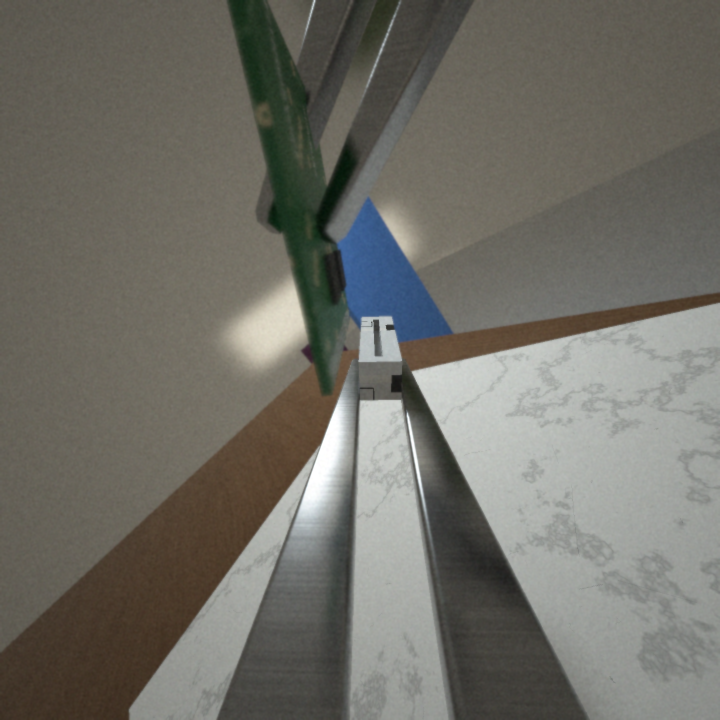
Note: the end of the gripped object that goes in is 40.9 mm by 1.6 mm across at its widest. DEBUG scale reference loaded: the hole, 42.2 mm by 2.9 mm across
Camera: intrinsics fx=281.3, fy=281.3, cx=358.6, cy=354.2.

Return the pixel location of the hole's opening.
(377, 334)

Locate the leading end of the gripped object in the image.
(340, 345)

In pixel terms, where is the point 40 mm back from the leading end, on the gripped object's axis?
(295, 115)

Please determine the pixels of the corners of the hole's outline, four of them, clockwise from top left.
(373, 319), (379, 319), (382, 356), (374, 356)

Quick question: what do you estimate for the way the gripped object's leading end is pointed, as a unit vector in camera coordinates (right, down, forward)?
[0.16, 0.91, 0.38]

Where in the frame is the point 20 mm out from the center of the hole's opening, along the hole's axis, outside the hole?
(376, 287)

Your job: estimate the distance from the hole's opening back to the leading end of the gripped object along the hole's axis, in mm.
20.2 mm

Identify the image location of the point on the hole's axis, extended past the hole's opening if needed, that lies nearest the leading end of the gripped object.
(376, 287)

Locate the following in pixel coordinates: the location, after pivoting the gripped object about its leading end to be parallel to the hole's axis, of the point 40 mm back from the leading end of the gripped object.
(323, 107)

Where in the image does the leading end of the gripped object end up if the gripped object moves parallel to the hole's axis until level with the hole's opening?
(346, 421)

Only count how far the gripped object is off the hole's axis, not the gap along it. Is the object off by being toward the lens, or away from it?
Toward the lens, 57.0 mm.

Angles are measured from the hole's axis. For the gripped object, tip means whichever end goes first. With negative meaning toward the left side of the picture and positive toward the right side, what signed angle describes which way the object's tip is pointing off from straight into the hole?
+7°

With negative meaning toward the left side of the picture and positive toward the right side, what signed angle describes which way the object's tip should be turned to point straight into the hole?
-7°

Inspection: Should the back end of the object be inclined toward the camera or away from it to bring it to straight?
The back end should be inclined 3° toward the camera.

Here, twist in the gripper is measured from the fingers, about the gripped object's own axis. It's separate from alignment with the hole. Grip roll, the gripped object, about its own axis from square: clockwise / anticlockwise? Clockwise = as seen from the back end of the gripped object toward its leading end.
Anticlockwise

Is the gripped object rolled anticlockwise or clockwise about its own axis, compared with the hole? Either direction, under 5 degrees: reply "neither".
neither
